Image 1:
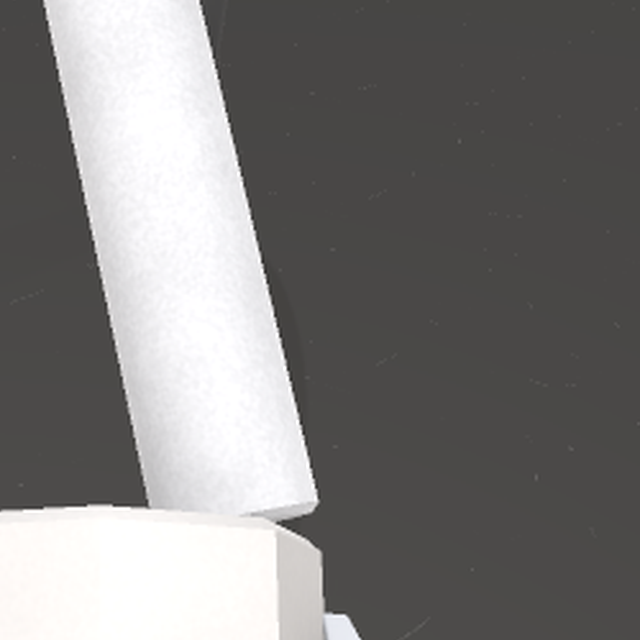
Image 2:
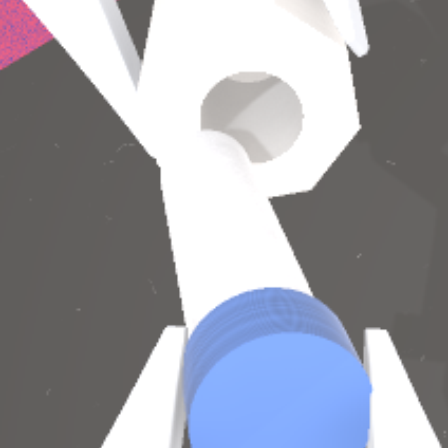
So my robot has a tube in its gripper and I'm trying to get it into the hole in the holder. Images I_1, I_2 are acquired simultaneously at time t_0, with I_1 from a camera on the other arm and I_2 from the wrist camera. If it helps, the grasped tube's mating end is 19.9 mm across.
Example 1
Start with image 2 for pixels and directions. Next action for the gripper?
Swing the tube's rear end 7° left and 11° farther from the camera, pivoting on its tip. Shift the tube 10.0 mm right and 12.1 mm closer to the camera. Then push it straight in.
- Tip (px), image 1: [238, 527]
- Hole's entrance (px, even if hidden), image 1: [111, 539]
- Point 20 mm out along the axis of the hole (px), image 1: [113, 373]
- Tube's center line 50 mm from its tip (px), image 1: [152, 140]
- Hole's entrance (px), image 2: [251, 118]
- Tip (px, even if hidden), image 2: [205, 172]
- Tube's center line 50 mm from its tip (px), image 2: [234, 264]
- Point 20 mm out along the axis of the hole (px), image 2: [253, 163]
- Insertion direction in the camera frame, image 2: [-0.05, -0.43, 0.90]
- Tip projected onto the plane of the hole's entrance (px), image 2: [205, 167]
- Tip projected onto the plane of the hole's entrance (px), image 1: [238, 545]
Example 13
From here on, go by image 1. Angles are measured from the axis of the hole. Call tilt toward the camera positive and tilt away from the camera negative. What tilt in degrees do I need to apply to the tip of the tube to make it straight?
+6°
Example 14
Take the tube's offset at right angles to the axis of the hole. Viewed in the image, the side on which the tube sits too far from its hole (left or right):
Right
